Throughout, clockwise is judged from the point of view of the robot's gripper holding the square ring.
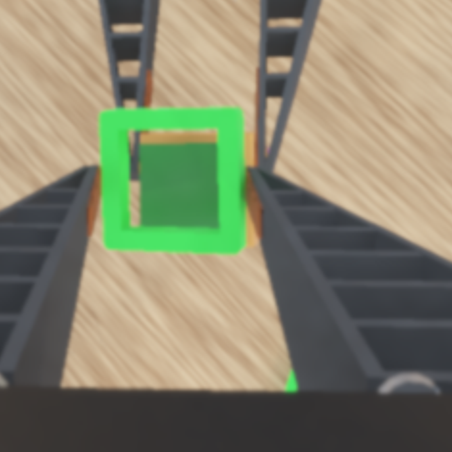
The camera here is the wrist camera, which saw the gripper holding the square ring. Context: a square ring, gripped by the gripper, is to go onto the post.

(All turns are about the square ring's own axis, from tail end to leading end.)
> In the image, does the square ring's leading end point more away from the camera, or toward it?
away

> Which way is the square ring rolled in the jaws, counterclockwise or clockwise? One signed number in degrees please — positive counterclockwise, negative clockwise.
2.2

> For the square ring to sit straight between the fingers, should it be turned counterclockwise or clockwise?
clockwise
